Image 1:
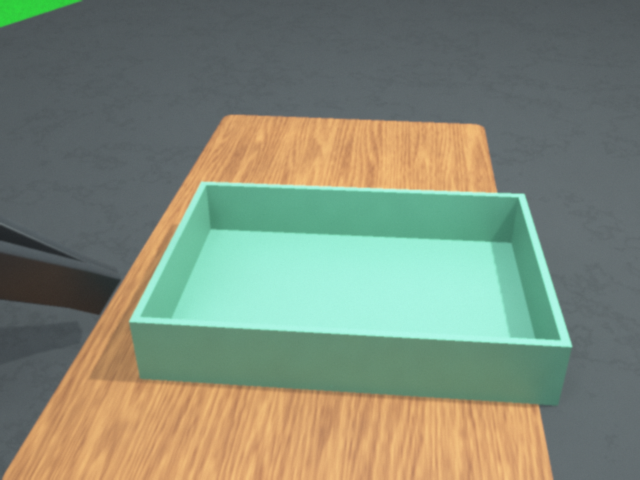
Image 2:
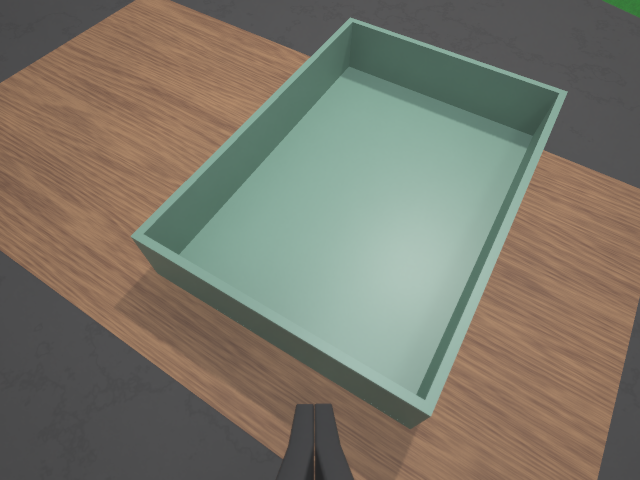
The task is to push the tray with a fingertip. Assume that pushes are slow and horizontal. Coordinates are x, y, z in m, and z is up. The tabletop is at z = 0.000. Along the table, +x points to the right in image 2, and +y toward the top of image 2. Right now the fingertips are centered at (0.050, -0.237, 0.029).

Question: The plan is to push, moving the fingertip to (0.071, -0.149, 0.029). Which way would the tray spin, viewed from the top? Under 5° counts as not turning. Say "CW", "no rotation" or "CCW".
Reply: no rotation
